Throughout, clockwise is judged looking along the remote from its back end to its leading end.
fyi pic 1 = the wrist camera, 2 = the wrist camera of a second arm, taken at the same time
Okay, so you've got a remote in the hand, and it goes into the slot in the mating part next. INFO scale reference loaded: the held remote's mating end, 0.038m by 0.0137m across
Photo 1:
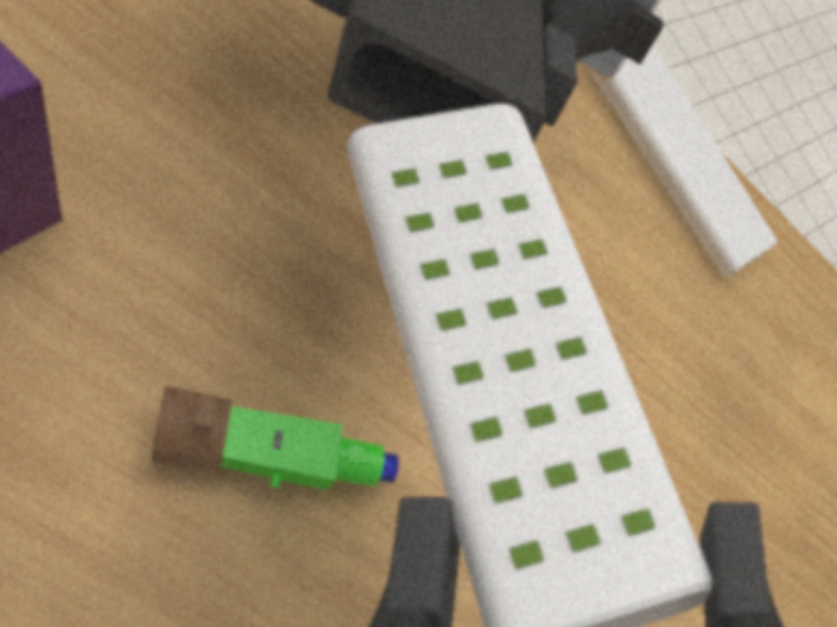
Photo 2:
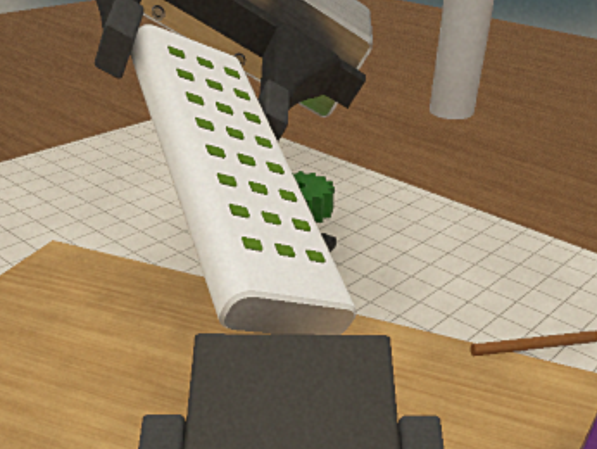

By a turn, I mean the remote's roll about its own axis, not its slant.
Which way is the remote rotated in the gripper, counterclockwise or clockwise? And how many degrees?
clockwise, 2 degrees

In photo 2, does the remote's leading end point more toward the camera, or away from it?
toward
